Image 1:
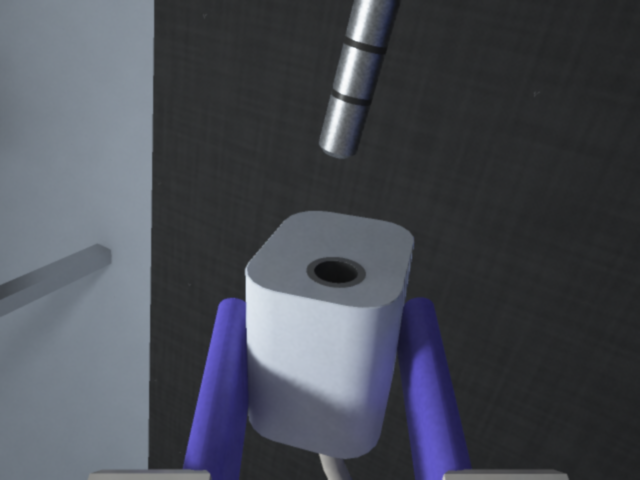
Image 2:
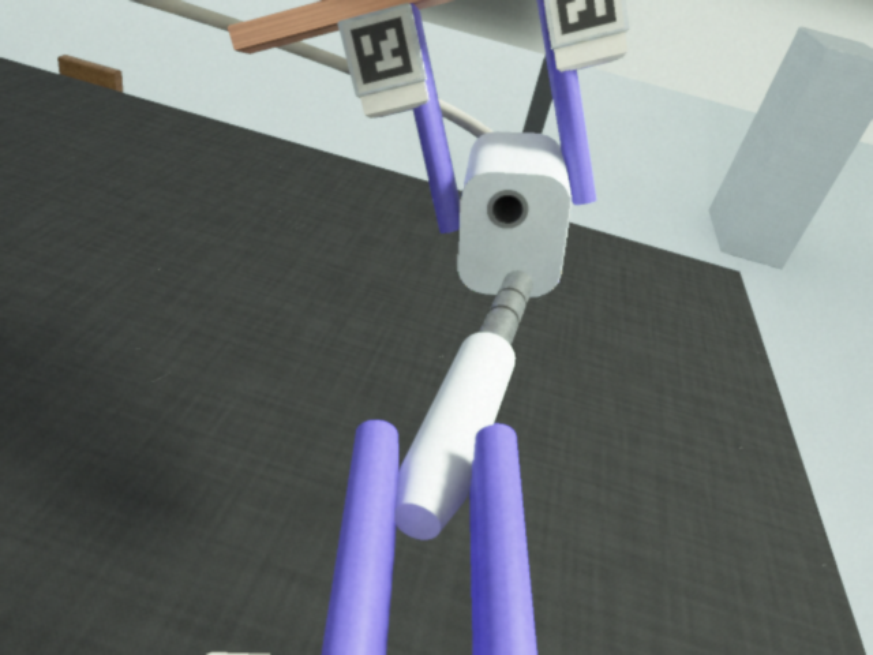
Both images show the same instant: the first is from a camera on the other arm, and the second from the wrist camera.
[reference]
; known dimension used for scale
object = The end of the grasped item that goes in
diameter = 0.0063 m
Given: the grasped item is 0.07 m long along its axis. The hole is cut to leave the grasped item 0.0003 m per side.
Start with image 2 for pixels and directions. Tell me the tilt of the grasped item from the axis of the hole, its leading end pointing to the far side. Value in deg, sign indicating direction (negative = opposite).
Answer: 1
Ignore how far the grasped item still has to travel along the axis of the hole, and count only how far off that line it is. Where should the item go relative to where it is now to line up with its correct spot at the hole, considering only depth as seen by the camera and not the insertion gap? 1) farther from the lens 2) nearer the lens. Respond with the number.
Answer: 2
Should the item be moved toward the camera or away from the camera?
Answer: toward the camera
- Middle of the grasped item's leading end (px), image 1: (336, 152)
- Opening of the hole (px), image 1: (336, 271)
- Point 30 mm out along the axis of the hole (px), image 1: (351, 74)
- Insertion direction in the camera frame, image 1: [-0.05, 0.89, 0.45]
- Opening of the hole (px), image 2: (507, 209)
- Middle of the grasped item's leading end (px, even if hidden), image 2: (519, 281)
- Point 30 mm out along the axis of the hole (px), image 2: (505, 269)
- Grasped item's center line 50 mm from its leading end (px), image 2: (457, 426)
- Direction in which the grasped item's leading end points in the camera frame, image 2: [0.29, -0.50, 0.82]
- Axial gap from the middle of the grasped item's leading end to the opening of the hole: 16.2 mm
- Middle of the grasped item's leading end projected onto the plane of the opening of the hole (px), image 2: (519, 249)
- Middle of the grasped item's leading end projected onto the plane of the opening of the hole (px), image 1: (330, 241)
